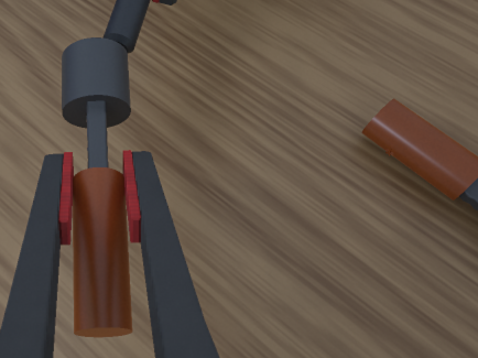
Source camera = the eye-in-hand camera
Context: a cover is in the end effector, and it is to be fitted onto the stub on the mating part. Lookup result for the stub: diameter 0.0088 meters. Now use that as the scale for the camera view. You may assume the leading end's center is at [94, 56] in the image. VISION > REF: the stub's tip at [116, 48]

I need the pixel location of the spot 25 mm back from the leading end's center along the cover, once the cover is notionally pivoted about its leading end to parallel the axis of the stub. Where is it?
[64, 140]
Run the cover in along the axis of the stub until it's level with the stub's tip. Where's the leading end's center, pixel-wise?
[99, 43]
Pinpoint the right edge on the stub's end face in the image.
[127, 52]
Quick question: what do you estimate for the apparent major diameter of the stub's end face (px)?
23
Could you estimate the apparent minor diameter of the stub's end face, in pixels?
12
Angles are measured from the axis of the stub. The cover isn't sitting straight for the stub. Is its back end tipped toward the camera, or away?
Toward
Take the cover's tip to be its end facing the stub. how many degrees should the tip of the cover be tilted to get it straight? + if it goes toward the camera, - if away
+6°
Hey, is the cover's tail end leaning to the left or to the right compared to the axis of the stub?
Right
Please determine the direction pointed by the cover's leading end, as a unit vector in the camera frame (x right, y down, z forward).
[-0.03, -0.92, 0.40]
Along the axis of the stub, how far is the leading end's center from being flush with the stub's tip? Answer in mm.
4.4 mm
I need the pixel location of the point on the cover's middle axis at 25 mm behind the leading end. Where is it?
[97, 143]
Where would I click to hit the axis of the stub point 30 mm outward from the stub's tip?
[82, 148]
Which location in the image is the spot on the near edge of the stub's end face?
[119, 42]
